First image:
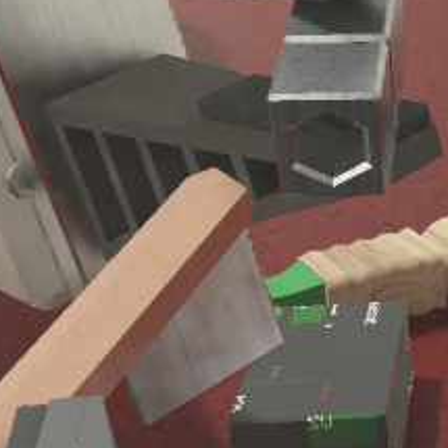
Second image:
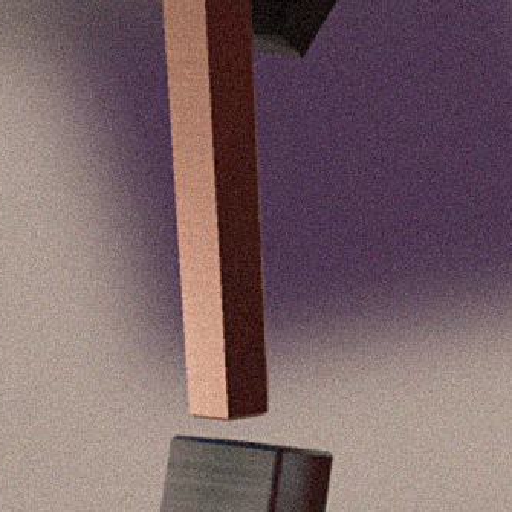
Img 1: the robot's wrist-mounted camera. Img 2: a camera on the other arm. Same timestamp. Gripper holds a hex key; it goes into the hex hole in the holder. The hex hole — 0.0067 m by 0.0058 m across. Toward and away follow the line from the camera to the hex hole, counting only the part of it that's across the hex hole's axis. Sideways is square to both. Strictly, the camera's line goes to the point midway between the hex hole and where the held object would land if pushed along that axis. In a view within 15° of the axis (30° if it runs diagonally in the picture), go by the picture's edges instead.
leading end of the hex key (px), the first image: (222, 196)
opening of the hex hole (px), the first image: (328, 148)
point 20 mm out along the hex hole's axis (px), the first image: (297, 307)
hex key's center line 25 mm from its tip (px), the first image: (44, 400)
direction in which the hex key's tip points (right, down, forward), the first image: [0.31, -0.57, 0.76]
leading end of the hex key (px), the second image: (231, 411)
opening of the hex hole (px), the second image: (255, 443)
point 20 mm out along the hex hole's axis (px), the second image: (289, 215)
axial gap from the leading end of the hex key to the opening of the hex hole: 2.4 mm
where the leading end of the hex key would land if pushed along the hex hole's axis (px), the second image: (226, 442)
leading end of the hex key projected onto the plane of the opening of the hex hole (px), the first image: (227, 179)

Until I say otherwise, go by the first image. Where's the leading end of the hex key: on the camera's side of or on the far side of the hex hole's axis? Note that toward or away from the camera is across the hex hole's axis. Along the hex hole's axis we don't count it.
far side

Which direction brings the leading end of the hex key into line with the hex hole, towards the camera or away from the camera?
towards
